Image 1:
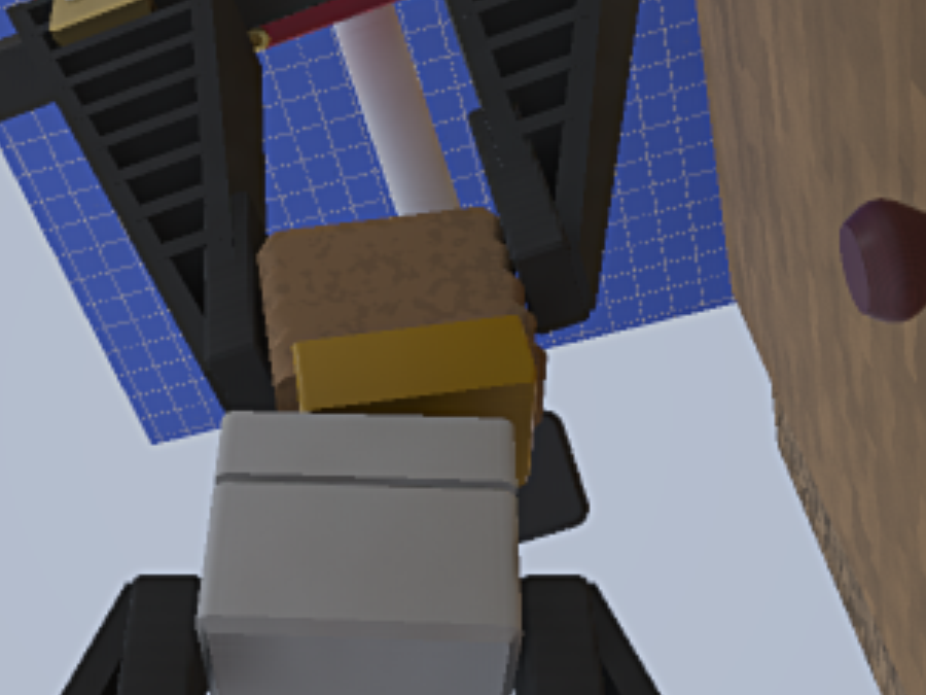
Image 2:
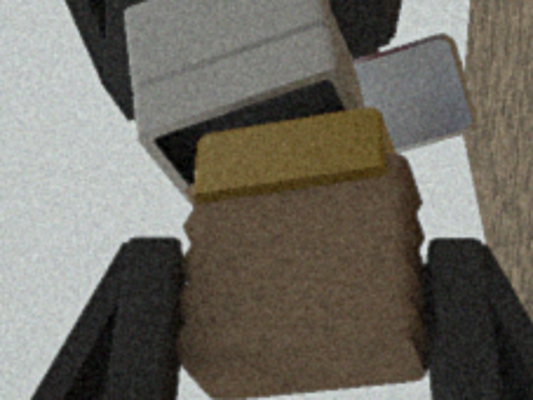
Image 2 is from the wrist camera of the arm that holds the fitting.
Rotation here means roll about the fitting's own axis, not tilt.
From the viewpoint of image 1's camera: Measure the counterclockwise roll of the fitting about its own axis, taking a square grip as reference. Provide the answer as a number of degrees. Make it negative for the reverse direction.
-16
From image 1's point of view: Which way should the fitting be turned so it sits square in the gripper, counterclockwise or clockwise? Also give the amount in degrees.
counterclockwise, 16°
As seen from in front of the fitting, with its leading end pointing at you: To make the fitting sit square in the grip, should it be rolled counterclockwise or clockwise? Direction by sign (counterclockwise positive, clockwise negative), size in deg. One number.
16
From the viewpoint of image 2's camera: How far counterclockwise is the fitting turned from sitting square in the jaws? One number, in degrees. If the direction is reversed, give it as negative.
16
